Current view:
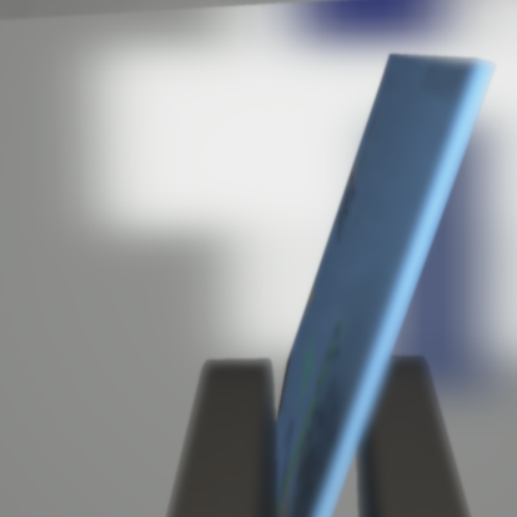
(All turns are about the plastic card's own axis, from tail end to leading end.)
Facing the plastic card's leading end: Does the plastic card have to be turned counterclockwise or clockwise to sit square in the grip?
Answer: clockwise

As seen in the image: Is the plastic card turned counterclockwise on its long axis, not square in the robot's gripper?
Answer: no

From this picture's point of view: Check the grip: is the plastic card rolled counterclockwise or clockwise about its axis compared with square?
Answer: clockwise
